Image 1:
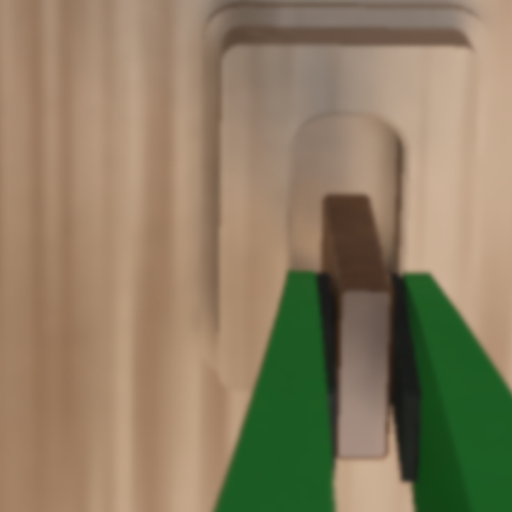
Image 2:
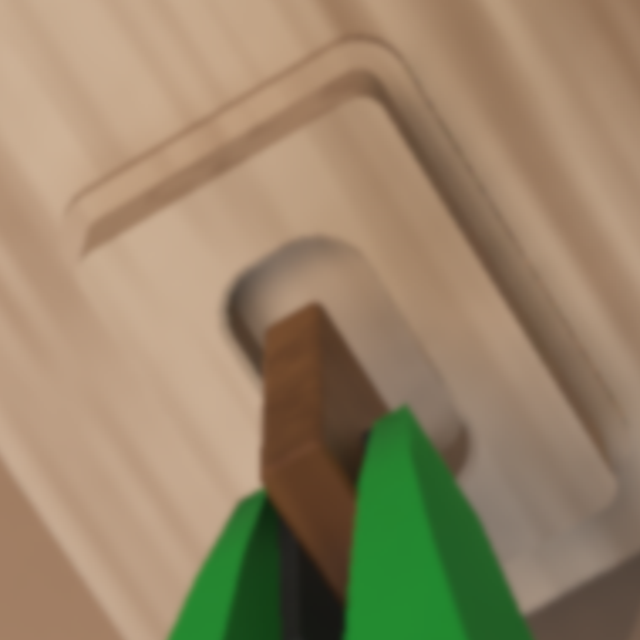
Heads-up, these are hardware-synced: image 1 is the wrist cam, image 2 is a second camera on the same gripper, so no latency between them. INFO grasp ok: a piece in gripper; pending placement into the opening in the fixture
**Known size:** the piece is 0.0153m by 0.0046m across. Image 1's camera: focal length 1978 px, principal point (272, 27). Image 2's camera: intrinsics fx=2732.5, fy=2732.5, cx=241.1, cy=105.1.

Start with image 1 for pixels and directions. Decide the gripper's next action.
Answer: It's lined up and straight, so slide it straight in.
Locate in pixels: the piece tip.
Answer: (344, 269)
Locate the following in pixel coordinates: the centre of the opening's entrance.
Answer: (347, 222)
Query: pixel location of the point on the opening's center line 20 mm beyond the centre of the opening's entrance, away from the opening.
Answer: (361, 292)
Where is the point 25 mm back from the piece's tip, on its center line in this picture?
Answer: (363, 371)
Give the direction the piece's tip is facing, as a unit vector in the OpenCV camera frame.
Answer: [-0.03, -0.22, 0.98]
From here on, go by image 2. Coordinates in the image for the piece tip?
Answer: (347, 402)
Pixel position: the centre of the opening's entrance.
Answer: (348, 382)
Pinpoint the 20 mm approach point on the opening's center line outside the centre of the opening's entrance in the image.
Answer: (354, 491)
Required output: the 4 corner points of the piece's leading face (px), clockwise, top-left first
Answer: (260, 329), (318, 295), (433, 475), (376, 507)
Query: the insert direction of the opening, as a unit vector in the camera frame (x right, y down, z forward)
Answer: [0.02, -0.25, 0.97]
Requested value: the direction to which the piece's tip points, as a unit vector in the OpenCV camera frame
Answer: [0.02, -0.26, 0.97]
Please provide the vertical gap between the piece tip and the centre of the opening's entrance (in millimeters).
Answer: 9 mm
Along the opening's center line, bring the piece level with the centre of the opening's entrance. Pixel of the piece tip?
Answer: (345, 357)
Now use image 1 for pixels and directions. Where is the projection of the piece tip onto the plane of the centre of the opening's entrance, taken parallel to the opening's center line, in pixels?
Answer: (338, 238)
